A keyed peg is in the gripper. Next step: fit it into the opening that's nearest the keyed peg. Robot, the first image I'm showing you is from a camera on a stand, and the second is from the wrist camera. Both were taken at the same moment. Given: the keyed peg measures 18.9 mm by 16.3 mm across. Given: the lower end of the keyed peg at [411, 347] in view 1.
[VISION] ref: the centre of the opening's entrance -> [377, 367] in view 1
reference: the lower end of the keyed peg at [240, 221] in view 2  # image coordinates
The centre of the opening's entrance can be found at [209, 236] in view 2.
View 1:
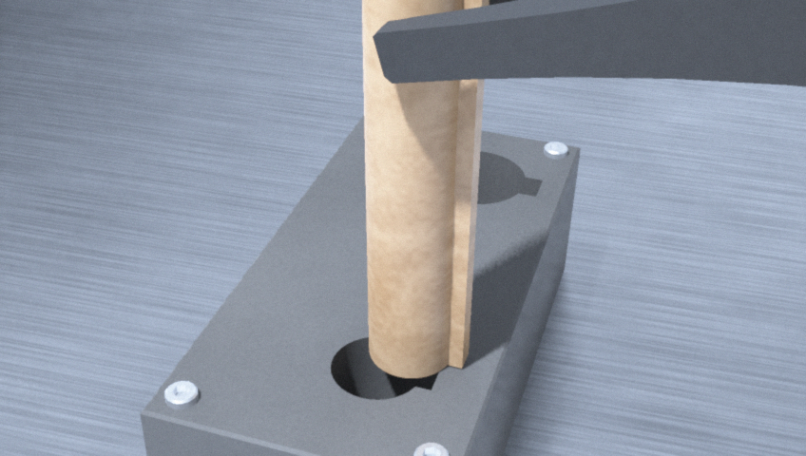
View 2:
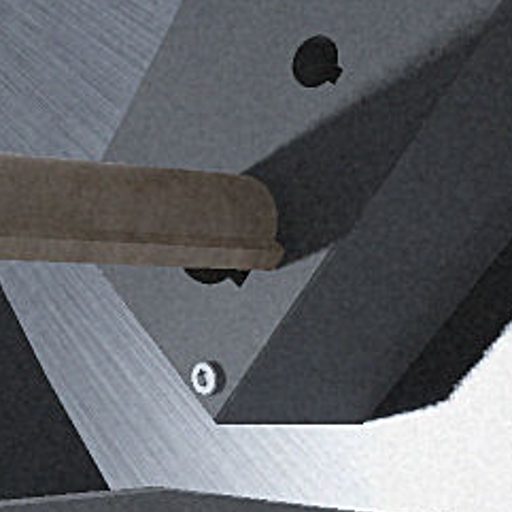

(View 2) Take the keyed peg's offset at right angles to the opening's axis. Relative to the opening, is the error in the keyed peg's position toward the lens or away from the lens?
Toward the lens

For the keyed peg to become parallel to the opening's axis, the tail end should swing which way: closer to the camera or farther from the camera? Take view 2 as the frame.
closer

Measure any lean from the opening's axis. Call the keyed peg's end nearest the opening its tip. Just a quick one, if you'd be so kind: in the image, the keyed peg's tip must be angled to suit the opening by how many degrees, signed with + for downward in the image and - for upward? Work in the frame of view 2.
+3°

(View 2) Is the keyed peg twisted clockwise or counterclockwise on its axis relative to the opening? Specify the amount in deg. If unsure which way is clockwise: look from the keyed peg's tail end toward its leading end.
clockwise, 1°
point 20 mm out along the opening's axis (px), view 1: [378, 282]
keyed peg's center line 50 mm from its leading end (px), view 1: [414, 124]
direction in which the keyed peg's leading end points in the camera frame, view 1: [0.00, 0.79, 0.61]
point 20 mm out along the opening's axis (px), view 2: [123, 226]
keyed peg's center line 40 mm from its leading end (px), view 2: [48, 208]
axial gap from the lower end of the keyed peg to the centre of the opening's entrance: 0.6 mm
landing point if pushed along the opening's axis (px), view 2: [242, 221]
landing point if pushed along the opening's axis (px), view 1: [411, 350]

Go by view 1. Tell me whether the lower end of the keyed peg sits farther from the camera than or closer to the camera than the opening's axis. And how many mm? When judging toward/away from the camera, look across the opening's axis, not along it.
farther, 5.1 mm

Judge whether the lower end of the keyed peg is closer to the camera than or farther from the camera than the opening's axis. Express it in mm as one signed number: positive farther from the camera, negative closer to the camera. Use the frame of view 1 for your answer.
5.1
